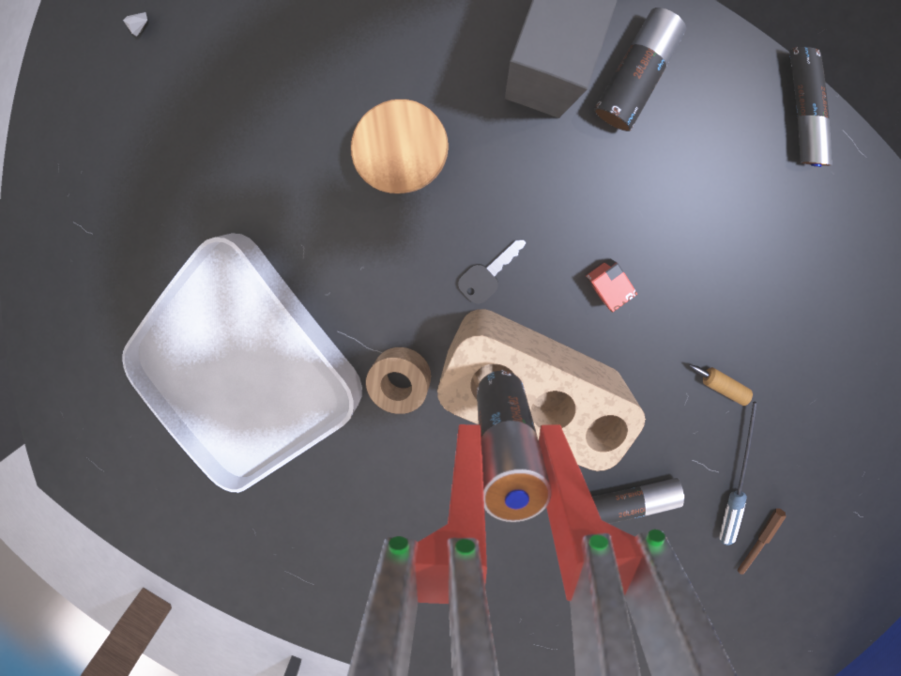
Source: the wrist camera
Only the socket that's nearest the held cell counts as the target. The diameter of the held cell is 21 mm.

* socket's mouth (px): (494,385)
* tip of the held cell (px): (500,392)
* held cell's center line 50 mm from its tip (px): (511,459)
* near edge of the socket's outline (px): (493,363)
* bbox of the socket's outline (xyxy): [470, 363, 518, 406]
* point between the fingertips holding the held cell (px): (508,444)
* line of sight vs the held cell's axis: 27°
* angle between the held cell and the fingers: 0°
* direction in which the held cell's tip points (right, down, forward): [0.03, -0.34, 0.94]
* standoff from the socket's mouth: 11 mm
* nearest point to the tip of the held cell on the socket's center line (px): (494,397)
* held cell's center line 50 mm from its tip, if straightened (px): (502,458)
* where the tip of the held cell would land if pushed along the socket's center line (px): (500,380)

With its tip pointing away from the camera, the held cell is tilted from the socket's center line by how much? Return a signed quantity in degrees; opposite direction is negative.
0

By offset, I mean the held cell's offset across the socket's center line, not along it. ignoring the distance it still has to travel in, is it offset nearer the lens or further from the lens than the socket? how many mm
nearer the lens, 2 mm

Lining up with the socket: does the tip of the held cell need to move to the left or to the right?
left

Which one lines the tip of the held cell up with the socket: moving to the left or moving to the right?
left

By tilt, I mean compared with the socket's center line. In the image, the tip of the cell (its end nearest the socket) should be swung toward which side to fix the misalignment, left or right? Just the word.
right

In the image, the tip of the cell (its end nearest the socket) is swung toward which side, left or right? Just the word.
left
